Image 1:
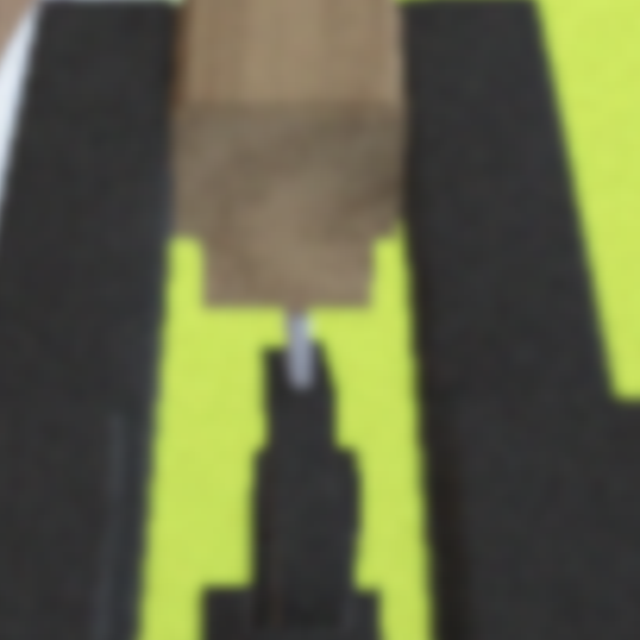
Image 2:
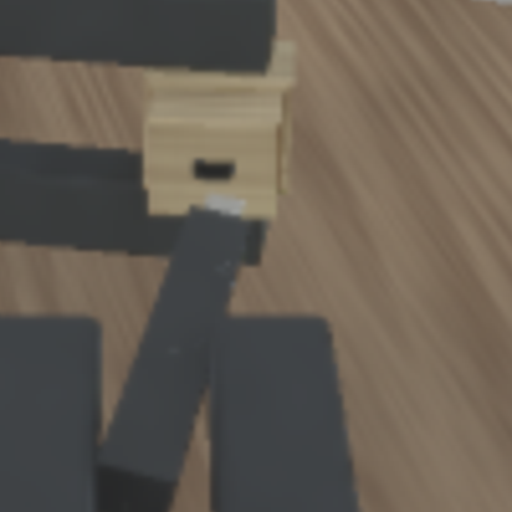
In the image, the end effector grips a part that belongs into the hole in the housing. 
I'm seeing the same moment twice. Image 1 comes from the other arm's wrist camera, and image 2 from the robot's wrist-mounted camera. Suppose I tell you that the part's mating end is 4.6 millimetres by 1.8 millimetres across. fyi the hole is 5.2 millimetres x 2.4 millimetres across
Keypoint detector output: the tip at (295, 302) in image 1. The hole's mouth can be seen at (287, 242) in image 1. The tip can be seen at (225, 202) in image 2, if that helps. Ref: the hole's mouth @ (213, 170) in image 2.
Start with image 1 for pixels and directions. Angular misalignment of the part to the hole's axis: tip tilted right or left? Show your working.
Tip at (295, 302)
30 mm back along its center line: (303, 524)
If it were straight, that would be at (293, 501)
The difference has a component of 10.2 px right
At about 10.43 px/mm, that's 10.2 / 10.43 = 1.0 mm
Its tail end leans asin(1.0 / 30) = 2° that way, so its tip points left
So: left

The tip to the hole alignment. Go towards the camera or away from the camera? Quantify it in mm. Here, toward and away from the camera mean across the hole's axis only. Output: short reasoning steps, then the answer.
Image 1: tip at (295, 302), hole at (287, 242)
Image 2: tip at (225, 202), hole at (213, 170)
Let g be the gap along the axis, d the offset away from image 1's camera, and s the offset to the right in image 1
s ≈ 0.7 mm
In image 1 it looks 5.3 mm out along the axis: 0.69 g - 0.73 d = 5.3
In image 2 it looks 1.9 mm across the axis (right is positive): 1.0 d - 0.07 s = 1.9
Solving: g = 9.7 mm, d = 1.9 mm
So: 1.9 mm towards

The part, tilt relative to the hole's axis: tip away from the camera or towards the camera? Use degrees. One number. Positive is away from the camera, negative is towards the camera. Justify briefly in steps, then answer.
Tip at (295, 302)
30 mm back along its center line: (303, 524)
If it were straight, that would be at (293, 501)
The difference has a component of 23.6 px towards the camera
At about 8.13 px/mm, that's 23.6 / 8.13 = 2.9 mm
Its tail end leans asin(2.9 / 30) = 6° that way, so its tip points away from the camera
So: 6

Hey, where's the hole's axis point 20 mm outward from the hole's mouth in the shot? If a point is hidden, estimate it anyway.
(287, 392)

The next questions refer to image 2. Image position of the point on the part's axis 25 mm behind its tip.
(192, 305)

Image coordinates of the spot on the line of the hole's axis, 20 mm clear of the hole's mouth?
(204, 249)

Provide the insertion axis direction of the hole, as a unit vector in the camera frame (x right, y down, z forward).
[0.11, -0.29, 0.95]

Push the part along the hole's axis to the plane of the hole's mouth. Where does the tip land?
(228, 166)

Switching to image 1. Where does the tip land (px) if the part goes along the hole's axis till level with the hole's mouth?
(296, 226)
